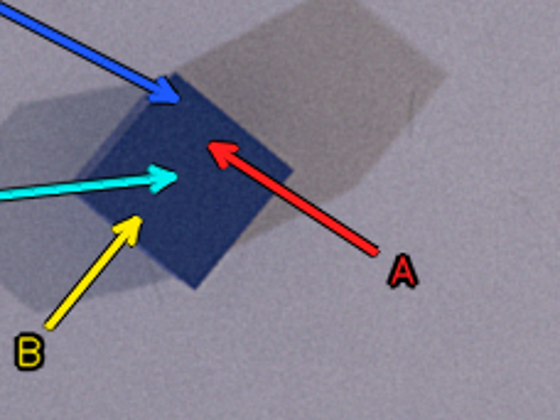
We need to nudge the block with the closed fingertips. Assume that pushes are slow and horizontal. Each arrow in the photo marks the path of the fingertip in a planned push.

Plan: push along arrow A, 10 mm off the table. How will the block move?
It slides, and turns counterclockwise by about 40° (seen from above).
